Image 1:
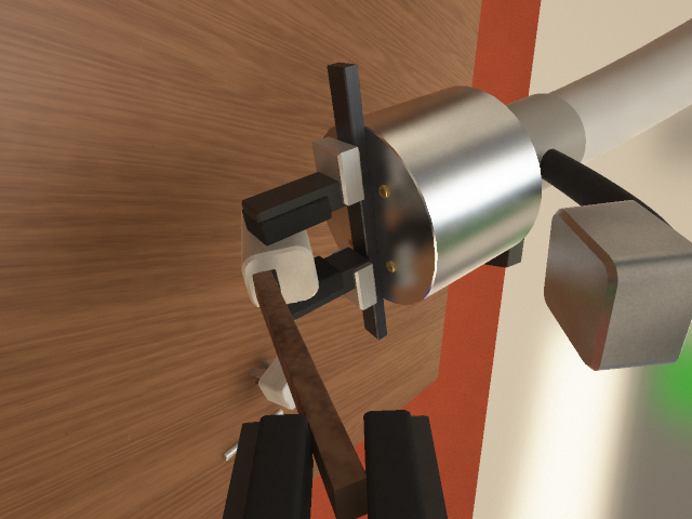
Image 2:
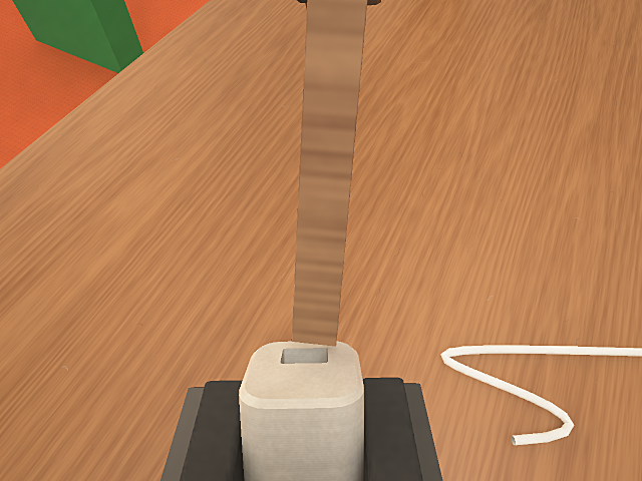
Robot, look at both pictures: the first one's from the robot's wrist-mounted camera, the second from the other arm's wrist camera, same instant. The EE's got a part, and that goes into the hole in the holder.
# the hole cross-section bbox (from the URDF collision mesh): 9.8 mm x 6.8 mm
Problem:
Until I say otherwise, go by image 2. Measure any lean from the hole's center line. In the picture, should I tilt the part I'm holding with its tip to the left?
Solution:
No
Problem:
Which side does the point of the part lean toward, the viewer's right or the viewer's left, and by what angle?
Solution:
The viewer's left, 4°
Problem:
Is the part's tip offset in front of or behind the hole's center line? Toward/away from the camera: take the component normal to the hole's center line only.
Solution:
behind
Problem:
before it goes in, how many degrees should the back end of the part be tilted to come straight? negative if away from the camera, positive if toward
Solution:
-10°
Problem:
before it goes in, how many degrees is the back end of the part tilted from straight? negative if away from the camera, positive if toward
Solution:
+10°
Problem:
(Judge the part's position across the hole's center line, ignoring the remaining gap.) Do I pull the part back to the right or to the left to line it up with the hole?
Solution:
left
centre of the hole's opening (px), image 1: (268, 282)
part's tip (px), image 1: (263, 284)
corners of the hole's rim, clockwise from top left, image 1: (255, 273), (275, 268), (281, 291), (262, 295)
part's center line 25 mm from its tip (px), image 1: (279, 323)
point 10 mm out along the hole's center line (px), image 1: (270, 299)
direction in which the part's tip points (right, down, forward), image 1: [-0.35, -0.38, 0.86]
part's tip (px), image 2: (315, 335)
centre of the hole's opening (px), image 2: (304, 355)
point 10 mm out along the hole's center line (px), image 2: (303, 310)
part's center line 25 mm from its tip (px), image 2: (322, 225)
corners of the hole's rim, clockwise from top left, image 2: (283, 348), (327, 347), (327, 362), (279, 363)
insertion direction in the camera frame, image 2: [0.02, 0.98, 0.18]
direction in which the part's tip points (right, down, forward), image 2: [-0.07, 0.94, 0.34]
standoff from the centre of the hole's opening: 4 mm
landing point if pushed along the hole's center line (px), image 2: (315, 351)
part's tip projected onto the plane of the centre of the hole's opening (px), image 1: (263, 278)
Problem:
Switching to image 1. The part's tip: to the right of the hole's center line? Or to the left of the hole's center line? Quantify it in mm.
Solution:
left, 2 mm
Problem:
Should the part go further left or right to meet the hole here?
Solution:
right
